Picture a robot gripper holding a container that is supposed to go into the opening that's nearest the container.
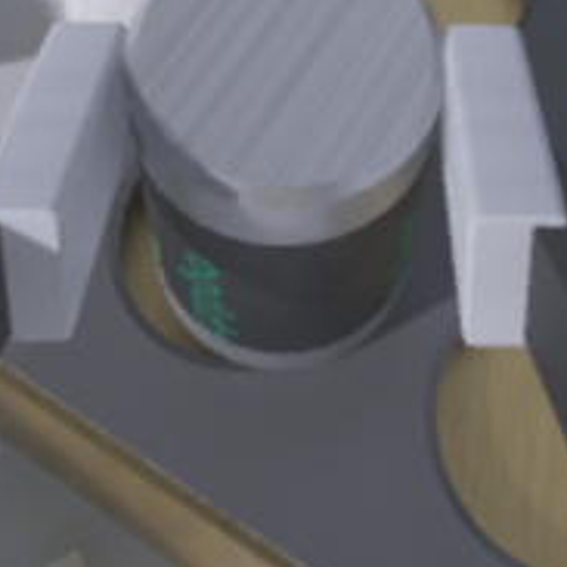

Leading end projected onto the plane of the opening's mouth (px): [284, 246]
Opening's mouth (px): [248, 225]
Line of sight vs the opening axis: 23°

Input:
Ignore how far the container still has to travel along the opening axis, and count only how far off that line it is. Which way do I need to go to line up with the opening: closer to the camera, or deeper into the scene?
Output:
Deeper into the scene.
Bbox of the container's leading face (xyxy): [170, 142, 395, 359]
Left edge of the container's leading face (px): [170, 259]

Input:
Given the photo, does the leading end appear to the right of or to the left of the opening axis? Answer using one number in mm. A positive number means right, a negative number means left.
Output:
5.8

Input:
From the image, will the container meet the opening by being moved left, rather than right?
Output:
Yes

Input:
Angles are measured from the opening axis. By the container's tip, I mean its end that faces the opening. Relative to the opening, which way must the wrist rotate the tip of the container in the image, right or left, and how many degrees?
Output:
Right, 2 degrees

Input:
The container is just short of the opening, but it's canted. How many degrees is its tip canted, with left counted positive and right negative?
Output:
+2°

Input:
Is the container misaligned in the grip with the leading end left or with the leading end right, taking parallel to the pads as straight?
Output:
Left
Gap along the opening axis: 0.9 mm
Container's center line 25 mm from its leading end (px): [284, 183]
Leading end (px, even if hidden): [283, 244]
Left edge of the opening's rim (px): [118, 244]
